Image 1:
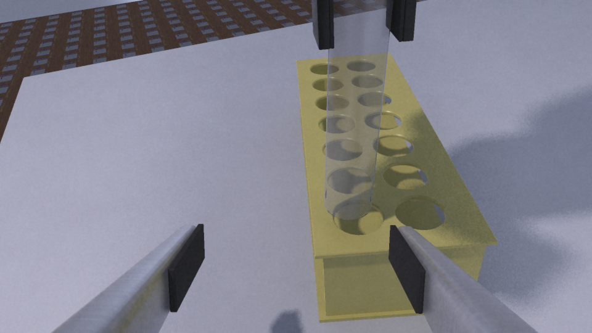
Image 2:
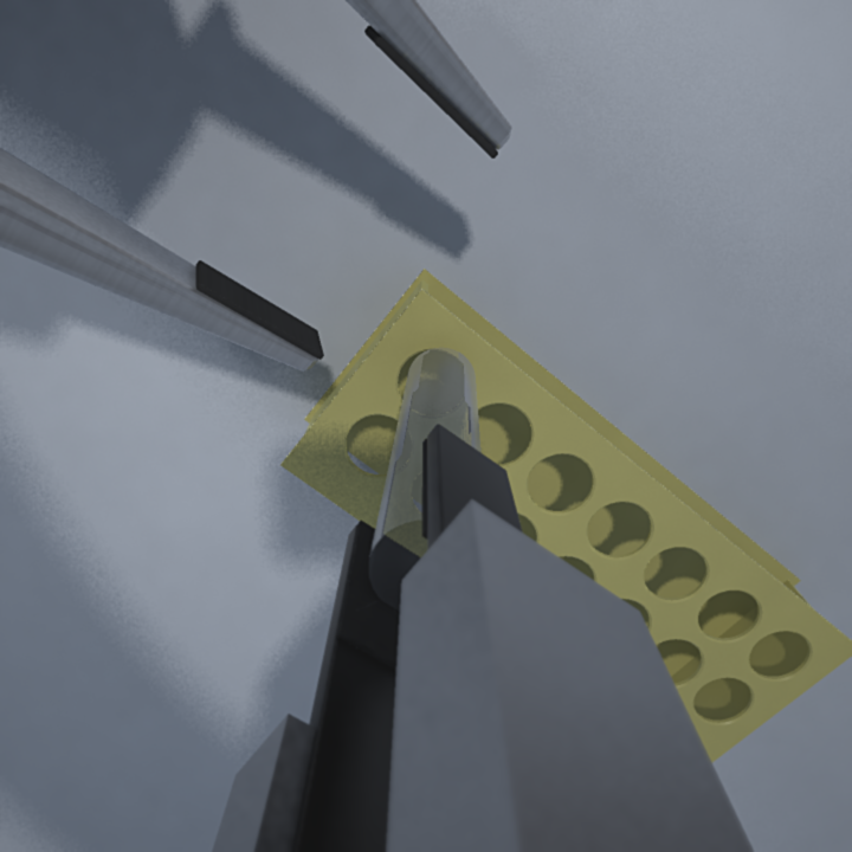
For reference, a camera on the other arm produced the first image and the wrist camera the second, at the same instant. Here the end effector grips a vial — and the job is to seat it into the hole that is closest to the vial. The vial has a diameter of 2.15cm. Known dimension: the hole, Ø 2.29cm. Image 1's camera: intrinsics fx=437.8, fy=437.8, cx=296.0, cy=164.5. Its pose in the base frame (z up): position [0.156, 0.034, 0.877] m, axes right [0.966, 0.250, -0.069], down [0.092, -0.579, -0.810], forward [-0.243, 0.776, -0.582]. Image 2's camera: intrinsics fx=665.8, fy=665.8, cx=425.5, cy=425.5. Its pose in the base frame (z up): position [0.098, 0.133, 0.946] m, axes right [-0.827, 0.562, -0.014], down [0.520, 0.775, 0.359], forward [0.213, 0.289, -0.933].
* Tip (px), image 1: [347, 205]
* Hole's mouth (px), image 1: [358, 216]
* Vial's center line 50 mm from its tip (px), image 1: [354, 108]
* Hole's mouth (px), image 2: [432, 384]
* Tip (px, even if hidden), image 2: [441, 379]
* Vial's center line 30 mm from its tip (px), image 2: [439, 415]
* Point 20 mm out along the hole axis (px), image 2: [431, 404]
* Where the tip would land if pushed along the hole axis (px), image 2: [441, 372]
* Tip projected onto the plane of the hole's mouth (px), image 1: [347, 217]
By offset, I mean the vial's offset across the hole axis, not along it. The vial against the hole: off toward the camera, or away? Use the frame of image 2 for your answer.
toward the camera
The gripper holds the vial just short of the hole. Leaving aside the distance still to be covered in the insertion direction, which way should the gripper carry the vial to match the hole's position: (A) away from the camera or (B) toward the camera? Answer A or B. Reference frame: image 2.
A
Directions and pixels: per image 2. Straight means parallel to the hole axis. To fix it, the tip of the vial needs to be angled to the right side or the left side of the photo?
It needs to be angled to the left side.
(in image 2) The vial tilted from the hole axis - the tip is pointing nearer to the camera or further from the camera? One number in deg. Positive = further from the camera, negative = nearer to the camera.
-2
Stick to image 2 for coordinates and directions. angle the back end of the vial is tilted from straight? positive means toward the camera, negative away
-2°
